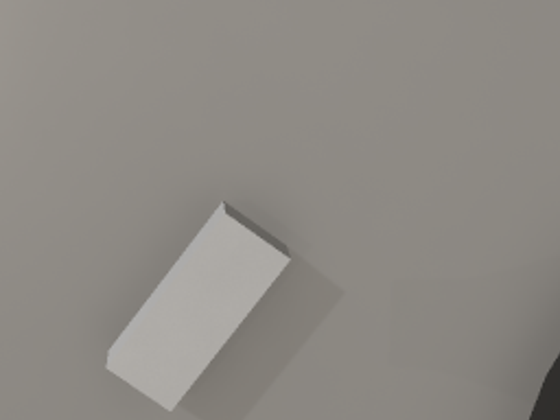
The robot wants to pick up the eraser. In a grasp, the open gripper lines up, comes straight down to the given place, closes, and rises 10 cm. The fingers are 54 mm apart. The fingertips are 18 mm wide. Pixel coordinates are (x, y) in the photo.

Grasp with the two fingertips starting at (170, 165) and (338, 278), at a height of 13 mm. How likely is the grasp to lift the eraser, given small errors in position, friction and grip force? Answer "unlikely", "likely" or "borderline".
borderline
